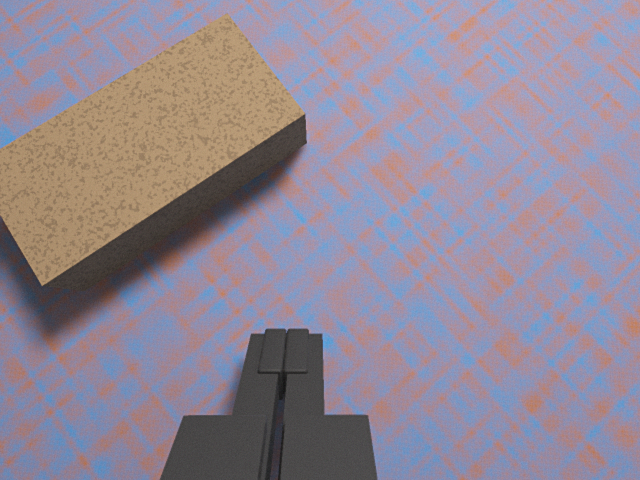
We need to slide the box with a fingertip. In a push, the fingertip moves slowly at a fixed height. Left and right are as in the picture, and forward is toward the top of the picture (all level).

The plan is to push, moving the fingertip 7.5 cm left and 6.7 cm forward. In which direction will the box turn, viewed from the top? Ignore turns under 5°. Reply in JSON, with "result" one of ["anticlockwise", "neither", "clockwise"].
{"result": "clockwise"}

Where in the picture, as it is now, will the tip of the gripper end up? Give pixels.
(97, 166)
